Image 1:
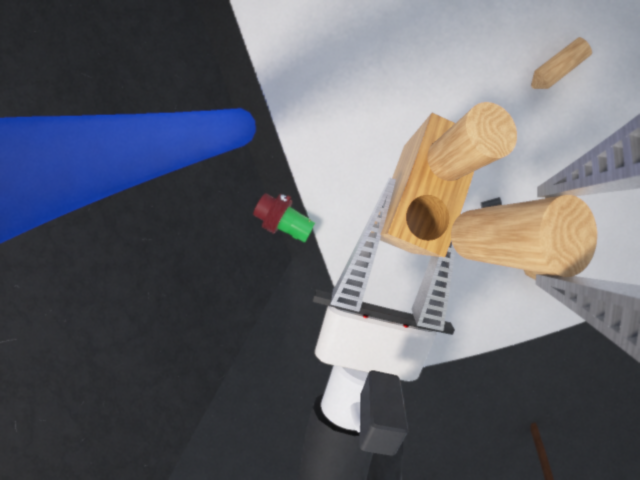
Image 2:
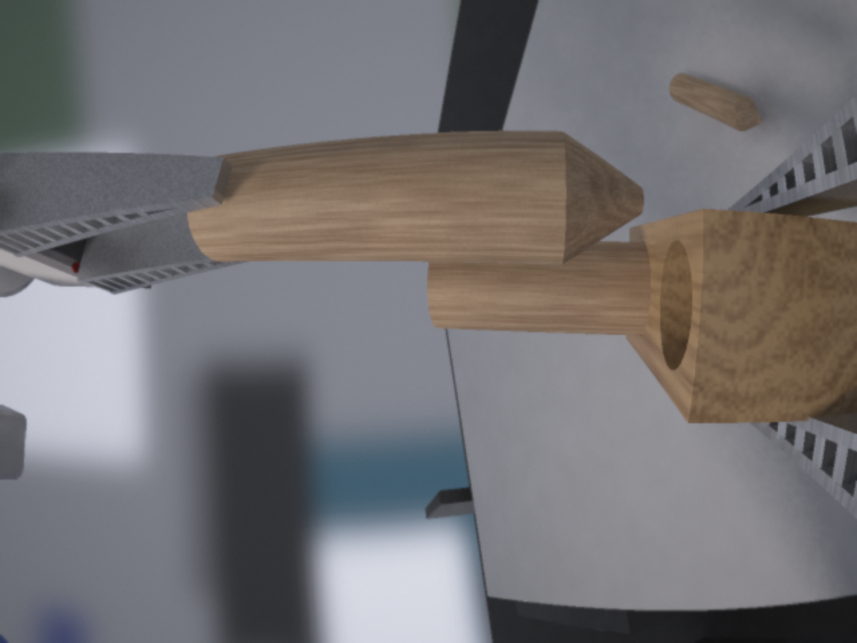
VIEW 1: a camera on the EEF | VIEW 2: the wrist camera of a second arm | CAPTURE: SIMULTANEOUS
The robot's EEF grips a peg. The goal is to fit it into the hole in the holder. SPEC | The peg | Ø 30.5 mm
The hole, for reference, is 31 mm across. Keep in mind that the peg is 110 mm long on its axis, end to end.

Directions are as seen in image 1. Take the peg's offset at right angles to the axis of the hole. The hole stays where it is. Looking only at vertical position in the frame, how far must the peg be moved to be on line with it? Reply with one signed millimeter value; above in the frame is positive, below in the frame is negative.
+14 mm
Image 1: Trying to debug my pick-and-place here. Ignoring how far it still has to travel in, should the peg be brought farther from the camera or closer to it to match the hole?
Closer
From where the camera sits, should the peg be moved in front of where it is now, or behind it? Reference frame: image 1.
in front
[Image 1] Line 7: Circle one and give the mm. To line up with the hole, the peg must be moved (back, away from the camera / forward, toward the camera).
Forward, toward the camera, 19 mm
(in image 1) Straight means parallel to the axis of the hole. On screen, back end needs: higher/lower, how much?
Higher, 1.6°
